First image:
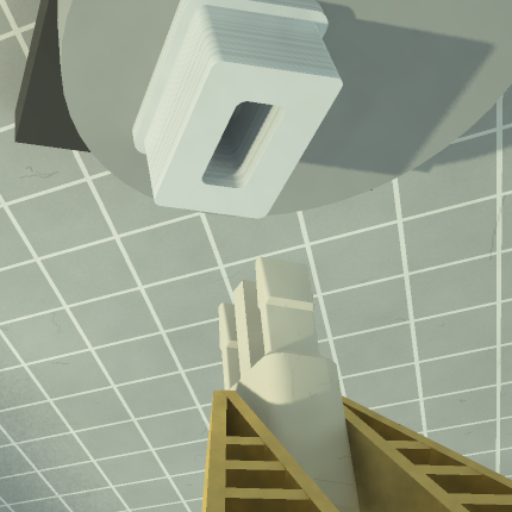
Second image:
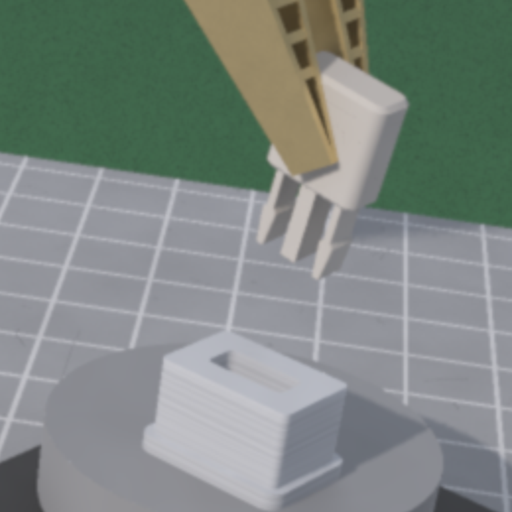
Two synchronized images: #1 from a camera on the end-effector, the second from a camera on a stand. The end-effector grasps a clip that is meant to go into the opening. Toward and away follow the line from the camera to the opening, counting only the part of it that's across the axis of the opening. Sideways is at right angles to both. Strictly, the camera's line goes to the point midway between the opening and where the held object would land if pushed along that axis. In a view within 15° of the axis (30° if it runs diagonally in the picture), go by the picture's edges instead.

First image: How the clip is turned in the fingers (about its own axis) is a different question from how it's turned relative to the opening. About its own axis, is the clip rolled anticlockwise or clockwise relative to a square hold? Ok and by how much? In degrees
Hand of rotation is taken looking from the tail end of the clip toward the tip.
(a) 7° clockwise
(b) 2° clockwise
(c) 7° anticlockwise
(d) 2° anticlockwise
a
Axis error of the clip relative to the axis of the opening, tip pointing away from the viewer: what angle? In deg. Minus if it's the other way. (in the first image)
-7
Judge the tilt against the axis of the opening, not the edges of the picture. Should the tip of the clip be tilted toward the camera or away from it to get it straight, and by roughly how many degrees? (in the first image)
Away from the camera, 7°
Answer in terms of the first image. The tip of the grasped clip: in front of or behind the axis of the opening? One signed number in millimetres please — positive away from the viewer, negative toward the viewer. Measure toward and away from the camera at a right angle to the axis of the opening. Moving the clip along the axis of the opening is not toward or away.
4.6
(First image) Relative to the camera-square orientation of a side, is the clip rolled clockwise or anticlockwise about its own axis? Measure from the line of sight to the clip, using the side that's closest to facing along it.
Clockwise
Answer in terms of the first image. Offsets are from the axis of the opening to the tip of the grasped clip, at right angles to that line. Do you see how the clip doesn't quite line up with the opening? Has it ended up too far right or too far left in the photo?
It's ended up too far left.
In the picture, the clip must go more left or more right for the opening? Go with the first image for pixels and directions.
More right
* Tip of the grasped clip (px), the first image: (260, 287)
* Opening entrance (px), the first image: (241, 147)
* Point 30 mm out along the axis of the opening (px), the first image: (279, 274)
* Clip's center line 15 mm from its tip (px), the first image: (269, 373)
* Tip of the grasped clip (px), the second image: (297, 254)
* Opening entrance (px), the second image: (255, 371)
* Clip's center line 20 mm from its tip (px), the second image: (326, 165)
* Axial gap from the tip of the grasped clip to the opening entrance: 27.8 mm
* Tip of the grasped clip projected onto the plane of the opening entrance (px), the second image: (276, 381)
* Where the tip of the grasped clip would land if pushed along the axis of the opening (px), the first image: (228, 170)
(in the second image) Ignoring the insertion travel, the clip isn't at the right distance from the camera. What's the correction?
Move it farther from the camera.
